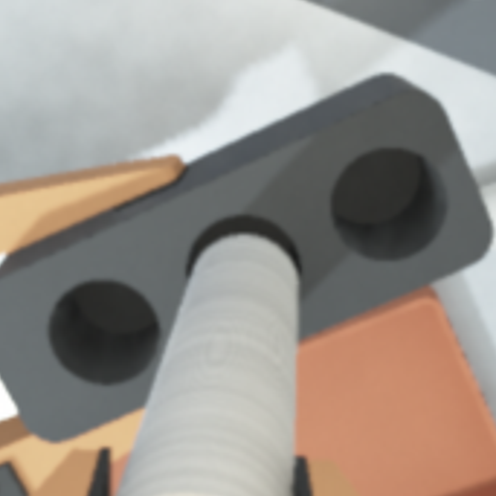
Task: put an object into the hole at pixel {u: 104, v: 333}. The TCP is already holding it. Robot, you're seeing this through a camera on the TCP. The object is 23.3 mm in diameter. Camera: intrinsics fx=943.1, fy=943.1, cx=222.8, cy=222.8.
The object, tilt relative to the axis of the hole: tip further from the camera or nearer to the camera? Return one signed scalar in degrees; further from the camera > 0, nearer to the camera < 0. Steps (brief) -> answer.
Tip at (244, 286)
50 mm back along its center line: (226, 388)
If it were straight, that would be at (245, 381)
The difference has a component of 11.2 px further from the camera
At about 5.55 px/mm, that's 11.2 / 5.55 = 2.0 mm
Its rear end leans asin(2.0 / 50) = 2° that way, so its tip points nearer to the camera
So: -2
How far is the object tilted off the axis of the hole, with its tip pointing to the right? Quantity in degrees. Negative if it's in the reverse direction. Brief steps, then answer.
Tip at (244, 286)
50 mm back along its center line: (226, 388)
If it were straight, that would be at (245, 381)
The difference has a component of 17.3 px to the left
At about 5.98 px/mm, that's 17.3 / 5.98 = 2.9 mm
Its rear end leans asin(2.9 / 50) = 3° that way, so its tip points to the right
So: 3
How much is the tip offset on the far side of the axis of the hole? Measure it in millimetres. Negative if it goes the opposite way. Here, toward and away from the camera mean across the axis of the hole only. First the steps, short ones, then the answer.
Tip at (244, 286), hole at (104, 333)
Gap along the axis ≈ 1.0 mm
Pushed straight in, it lands at (244, 284)
Its miss has a component of 74.9 px nearer to the camera
Scale that way ≈ 4.27 px/mm
Offset = 74.9 / 4.27 = 17.5 mm
So: -17.5
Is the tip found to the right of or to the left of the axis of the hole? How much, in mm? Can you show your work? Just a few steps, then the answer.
Tip at (244, 286), hole at (104, 333)
Gap along the axis ≈ 1.0 mm
Pushed straight in, it lands at (244, 284)
Its miss has a component of 127.8 px to the right
Scale that way ≈ 4.53 px/mm
Offset = 127.8 / 4.53 = 28.2 mm
So: Right, 28.2 mm
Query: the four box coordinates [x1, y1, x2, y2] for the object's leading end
[191, 235, 298, 335]
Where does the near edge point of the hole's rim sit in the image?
(114, 280)
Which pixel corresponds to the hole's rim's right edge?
(159, 344)
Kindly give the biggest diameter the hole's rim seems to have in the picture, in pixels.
113 px
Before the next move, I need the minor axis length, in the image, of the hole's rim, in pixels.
104 px
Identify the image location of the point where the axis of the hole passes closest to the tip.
(103, 334)
